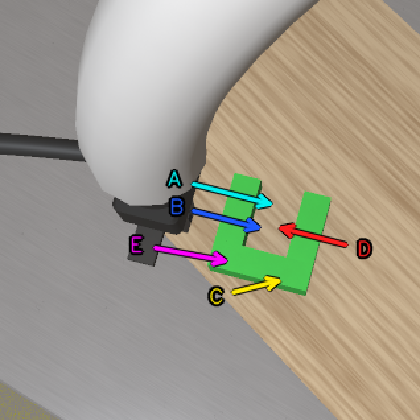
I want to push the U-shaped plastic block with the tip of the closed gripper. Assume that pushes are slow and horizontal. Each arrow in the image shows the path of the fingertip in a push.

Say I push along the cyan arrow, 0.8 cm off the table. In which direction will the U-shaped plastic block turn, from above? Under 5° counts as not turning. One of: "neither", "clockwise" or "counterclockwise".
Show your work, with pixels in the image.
The push goes from (193, 184) to (269, 203).
In the image, it goes mostly right.
The center of mass is at (268, 240).
The push's line passes above the center of mass.
Pushing right, above the center of mass, turns it clockwise.
Answer: clockwise
